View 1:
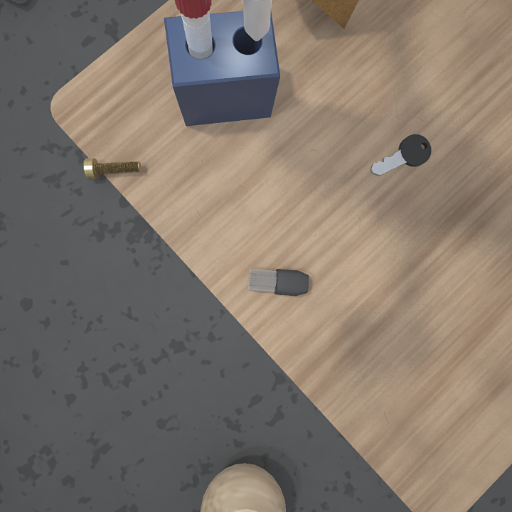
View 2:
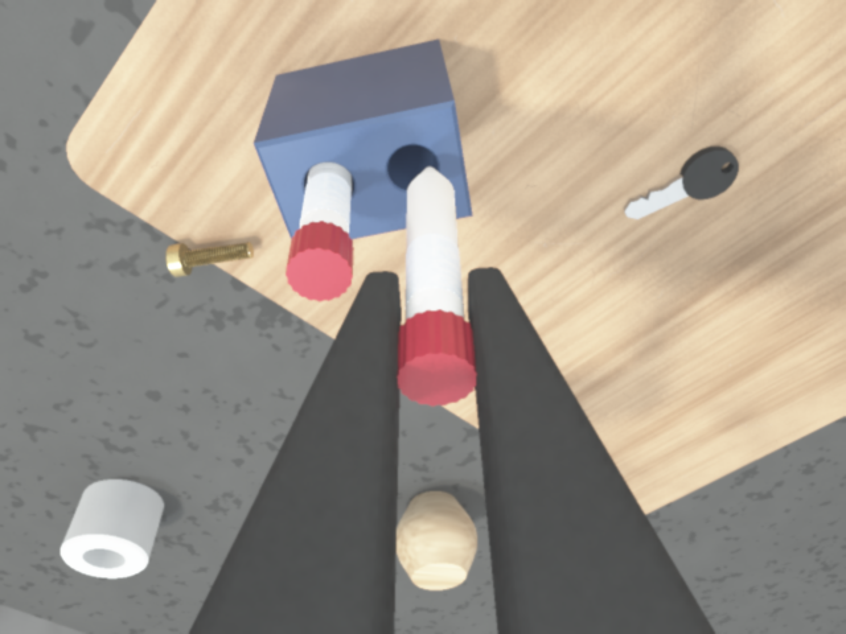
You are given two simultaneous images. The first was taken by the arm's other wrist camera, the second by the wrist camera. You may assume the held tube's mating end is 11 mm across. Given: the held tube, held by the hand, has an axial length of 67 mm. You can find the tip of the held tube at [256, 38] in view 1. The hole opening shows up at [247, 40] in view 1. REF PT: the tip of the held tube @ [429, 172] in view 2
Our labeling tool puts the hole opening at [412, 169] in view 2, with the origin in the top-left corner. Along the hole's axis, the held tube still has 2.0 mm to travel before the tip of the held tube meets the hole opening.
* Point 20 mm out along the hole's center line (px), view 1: [249, 9]
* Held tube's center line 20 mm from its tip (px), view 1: [257, 9]
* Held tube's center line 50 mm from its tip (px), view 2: [434, 310]
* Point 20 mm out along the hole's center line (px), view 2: [417, 211]
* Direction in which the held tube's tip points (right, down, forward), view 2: [0.00, -0.69, 0.72]
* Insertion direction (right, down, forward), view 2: [-0.05, -0.65, 0.76]
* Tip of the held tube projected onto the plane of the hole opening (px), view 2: [429, 168]
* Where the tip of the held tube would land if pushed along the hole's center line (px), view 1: [256, 41]
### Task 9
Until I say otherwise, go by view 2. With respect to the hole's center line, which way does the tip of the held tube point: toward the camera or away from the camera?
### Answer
Toward
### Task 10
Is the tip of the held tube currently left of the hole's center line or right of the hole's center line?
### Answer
Right
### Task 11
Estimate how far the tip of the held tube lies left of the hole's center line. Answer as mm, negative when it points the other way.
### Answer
-4
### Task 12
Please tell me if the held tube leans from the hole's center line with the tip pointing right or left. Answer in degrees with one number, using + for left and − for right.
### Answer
-3
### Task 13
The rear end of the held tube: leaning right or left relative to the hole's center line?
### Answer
Left
